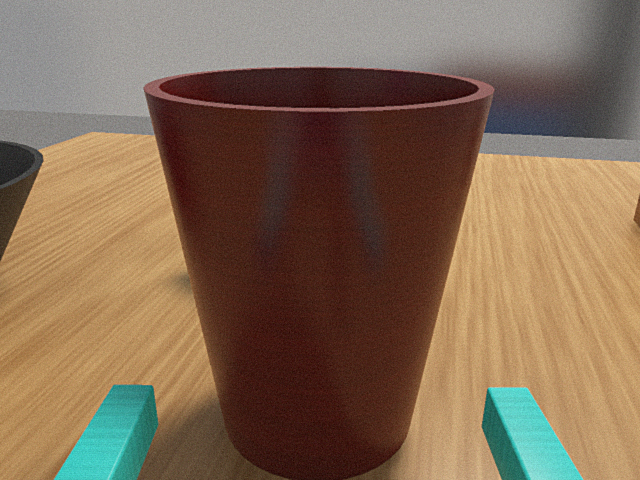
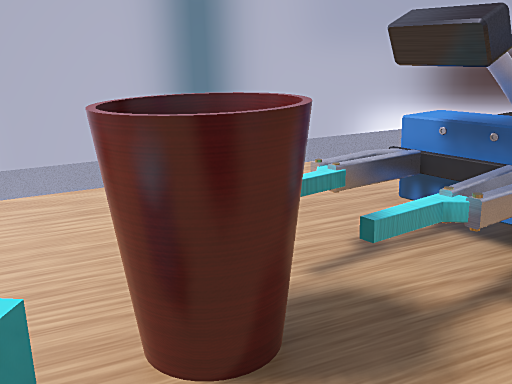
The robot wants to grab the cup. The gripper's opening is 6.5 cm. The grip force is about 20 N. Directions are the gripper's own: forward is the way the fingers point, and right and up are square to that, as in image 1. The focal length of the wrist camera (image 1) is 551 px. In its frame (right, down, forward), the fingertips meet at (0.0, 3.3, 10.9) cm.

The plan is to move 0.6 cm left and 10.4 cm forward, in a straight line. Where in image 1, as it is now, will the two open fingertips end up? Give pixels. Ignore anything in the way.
(217, 220) and (392, 222)

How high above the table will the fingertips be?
4.7 cm

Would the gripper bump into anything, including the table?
Yes
